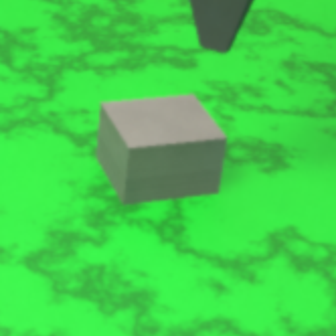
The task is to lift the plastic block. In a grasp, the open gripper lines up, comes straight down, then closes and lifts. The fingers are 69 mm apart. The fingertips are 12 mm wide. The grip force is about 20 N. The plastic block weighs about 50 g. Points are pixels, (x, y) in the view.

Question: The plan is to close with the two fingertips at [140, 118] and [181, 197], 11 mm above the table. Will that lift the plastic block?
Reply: Yes.
